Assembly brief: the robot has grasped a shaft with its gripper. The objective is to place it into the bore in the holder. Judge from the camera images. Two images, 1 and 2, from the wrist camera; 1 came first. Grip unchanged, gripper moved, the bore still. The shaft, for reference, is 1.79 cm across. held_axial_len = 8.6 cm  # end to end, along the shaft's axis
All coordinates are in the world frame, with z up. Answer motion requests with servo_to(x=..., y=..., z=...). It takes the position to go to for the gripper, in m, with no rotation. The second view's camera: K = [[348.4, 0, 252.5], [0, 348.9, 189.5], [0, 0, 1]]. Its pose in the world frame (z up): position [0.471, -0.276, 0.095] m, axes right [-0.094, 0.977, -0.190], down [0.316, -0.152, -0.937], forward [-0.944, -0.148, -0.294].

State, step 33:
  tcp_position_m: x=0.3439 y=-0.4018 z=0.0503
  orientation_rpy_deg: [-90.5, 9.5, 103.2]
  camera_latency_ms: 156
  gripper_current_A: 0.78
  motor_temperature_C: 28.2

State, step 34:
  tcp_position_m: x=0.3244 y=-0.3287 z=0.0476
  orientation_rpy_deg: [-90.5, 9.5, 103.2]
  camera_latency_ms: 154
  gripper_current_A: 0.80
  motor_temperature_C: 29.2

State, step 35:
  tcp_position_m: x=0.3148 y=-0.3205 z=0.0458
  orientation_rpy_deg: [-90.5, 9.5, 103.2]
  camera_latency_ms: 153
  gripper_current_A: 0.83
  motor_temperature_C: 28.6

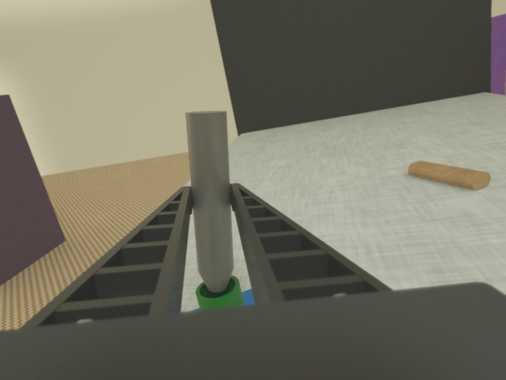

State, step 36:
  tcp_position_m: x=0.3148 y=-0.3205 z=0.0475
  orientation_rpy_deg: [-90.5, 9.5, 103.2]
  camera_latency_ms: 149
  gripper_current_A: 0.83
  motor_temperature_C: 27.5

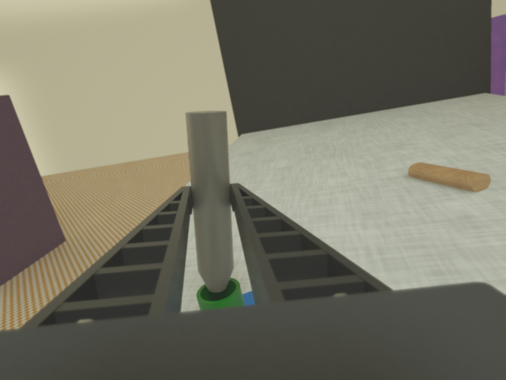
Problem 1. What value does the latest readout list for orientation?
[-90.5, 9.5, 103.2]
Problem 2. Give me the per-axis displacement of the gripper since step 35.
x=0.0000 y=0.0000 z=0.0017
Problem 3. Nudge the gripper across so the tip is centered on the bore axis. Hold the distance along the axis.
servo_to(x=0.3130, y=-0.3209, z=0.0475)
